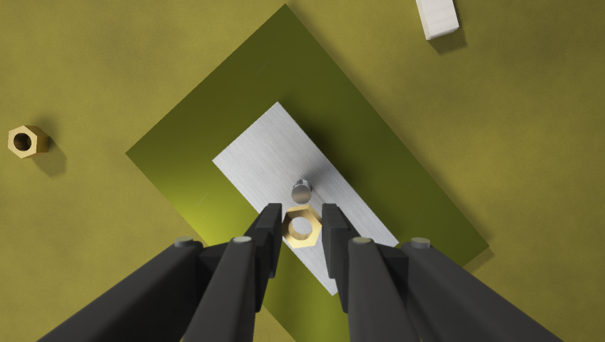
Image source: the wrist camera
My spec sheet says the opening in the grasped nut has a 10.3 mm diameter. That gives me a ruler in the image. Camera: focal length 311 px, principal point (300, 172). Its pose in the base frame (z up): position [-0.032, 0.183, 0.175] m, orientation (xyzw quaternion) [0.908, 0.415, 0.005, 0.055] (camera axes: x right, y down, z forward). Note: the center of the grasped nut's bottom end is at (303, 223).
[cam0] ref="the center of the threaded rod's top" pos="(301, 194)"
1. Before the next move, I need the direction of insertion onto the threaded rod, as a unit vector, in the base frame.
[0.00, 0.00, -1.00]

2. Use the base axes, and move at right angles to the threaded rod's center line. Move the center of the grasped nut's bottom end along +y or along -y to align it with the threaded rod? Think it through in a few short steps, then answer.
Move right ≈ -1.2 mm, along [0.66, 0.75, 0.00]
Move toward the bottom of the picture ≈ -11.4 mm, along [0.75, -0.66, 0.00]
y: -1.2 × 0.75 + -11.4 × -0.66 = 6.6 mm
Answer: +y

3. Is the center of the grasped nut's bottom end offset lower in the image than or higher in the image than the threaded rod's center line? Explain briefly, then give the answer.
Leading end at (303, 223), threaded rod at (301, 194)
Gap along the axis ≈ 9.1 mm
Pushed straight on, it lands at (303, 218)
Its miss has a component of 23.7 px toward the bottom of the picture
Scale that way ≈ 2.07 px/mm
Offset = 23.7 / 2.07 = 11.4 mm
Answer: Lower

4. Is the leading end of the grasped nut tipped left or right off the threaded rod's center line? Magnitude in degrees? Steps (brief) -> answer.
Leading end at (303, 223)
10 mm back along its center line: (299, 229)
If it were straight, that would be at (302, 229)
The difference has a component of 2.9 px left
At about 2.4 px/mm, that's 2.9 / 2.4 = 1.2 mm
Its back end leans asin(1.2 / 10) = 7° that way, so its leading end points right
Answer: 7° right

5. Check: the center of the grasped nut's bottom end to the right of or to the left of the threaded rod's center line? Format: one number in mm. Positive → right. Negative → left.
+1.2

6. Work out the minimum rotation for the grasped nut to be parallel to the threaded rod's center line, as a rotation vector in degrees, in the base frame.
[-6, 4, 0]

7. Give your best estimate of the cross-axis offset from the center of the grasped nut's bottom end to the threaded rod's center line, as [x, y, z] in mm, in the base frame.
[-9.4, 6.6, 0.0]

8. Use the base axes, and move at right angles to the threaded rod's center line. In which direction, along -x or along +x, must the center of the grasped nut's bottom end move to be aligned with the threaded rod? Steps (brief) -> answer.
Move right ≈ -1.2 mm, along [0.66, 0.75, 0.00]
Move toward the bottom of the picture ≈ -11.4 mm, along [0.75, -0.66, 0.00]
x: -1.2 × 0.66 + -11.4 × 0.75 = -9.3 mm
Answer: -x
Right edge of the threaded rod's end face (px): (311, 194)
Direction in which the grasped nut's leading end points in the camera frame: [0.16, -0.12, 0.98]
